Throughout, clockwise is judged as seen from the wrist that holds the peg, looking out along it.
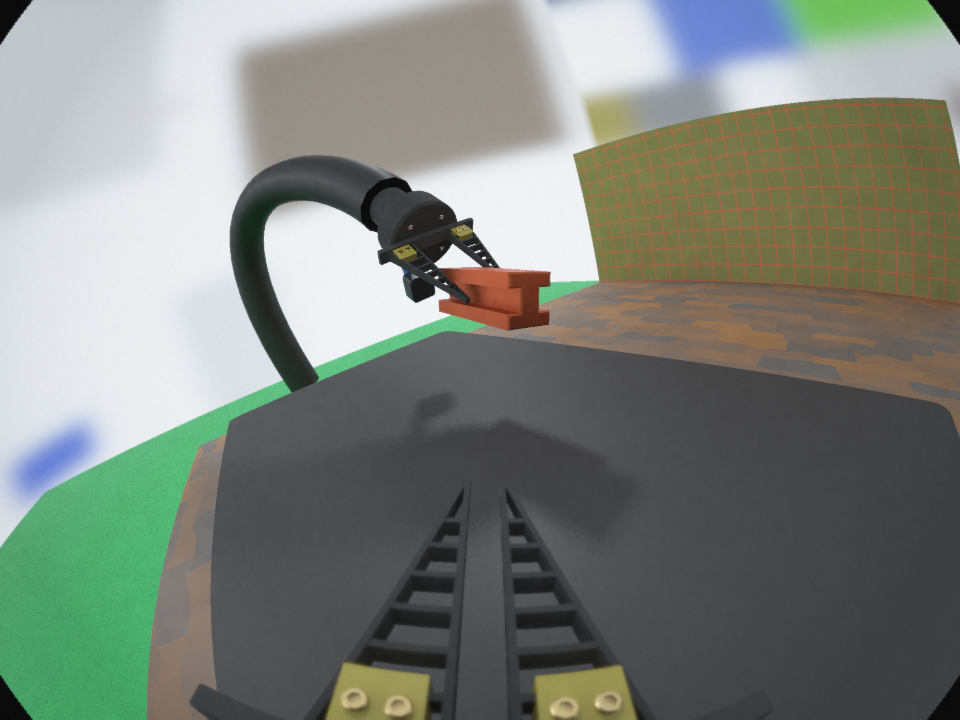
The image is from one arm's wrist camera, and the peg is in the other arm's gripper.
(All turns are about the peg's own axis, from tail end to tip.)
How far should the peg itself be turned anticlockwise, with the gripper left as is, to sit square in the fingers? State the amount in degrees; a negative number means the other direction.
-18
